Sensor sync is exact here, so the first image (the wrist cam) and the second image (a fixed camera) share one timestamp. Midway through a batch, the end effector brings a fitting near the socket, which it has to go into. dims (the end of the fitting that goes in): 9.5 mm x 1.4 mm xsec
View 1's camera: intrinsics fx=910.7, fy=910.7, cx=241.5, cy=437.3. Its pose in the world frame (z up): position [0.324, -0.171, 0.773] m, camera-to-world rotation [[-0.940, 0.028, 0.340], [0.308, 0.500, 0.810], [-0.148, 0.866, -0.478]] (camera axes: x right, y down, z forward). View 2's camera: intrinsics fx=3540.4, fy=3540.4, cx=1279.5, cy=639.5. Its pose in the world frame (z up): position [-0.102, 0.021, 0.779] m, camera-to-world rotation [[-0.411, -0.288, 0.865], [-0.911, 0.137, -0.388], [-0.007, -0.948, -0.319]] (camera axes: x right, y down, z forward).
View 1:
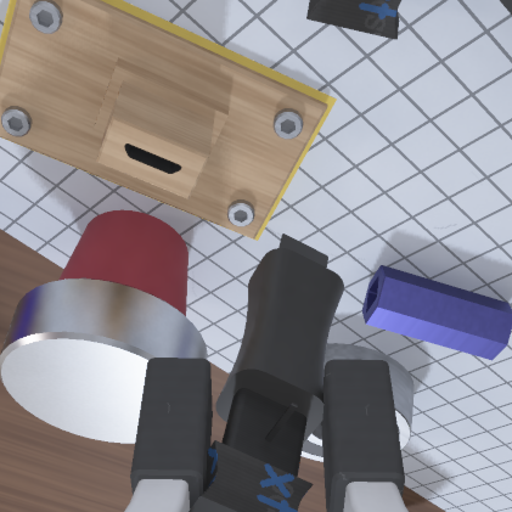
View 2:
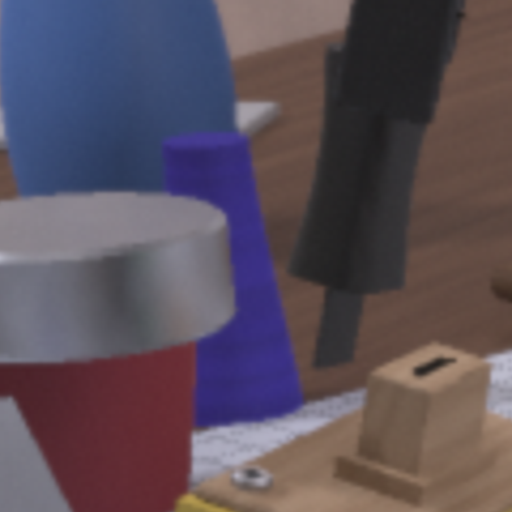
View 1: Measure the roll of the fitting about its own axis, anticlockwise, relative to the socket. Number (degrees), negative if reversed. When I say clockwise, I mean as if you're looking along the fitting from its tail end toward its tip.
-1

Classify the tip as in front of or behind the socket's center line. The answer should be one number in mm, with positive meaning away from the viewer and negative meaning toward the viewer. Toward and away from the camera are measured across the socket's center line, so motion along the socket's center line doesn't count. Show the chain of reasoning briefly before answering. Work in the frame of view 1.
View 1: tip at (304, 247), socket at (152, 160)
View 2: tip at (330, 365), socket at (432, 366)
Let g be the gap along the axis, d the offset away from view 1's camera, and s the offset to the right in view 1
s ≈ 28.5 mm
In view 1 it looks 8.0 mm out along the axis: 0.53 g + 0.84 d - 0.14 s = 8.0
In view 2 it looks -2.1 mm out along the axis: 0.94 g + 0.05 d - 0.35 s = -2.1
Solving: g = 7.9 mm, d = 9.3 mm
So: 9.3

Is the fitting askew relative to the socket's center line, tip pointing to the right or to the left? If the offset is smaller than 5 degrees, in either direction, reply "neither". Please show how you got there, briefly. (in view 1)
Tip at (304, 247)
50 mm back along its center line: (262, 446)
If it were straight, that would be at (303, 456)
The difference has a component of 42.7 px to the left
At about 7.01 px/mm, that's 42.7 / 7.01 = 6.1 mm
Its tail end leans asin(6.1 / 50) = 7° that way, so its tip points to the right
So: Right

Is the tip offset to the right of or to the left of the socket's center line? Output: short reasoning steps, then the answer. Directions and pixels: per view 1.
Tip at (304, 247), socket at (152, 160)
Gap along the axis ≈ 8.0 mm
Pushed straight in, it lands at (304, 221)
Its miss has a component of 157.4 px to the right
Scale that way ≈ 5.53 px/mm
Offset = 157.4 / 5.53 = 28.5 mm
So: Right

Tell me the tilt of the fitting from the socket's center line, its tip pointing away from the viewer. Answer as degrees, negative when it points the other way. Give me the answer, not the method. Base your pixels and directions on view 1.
1

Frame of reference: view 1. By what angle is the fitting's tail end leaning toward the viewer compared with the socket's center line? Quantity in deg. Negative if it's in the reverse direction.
1
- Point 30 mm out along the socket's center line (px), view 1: (130, 263)
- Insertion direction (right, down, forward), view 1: [0.05, -0.74, 0.67]
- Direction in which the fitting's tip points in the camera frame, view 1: [0.17, -0.71, 0.68]
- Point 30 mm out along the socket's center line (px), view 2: (463, 165)
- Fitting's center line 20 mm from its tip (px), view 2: (356, 220)
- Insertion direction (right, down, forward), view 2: [-0.23, 0.90, 0.38]
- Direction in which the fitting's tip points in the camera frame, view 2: [-0.24, 0.93, 0.26]
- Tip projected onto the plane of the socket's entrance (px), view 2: (322, 420)
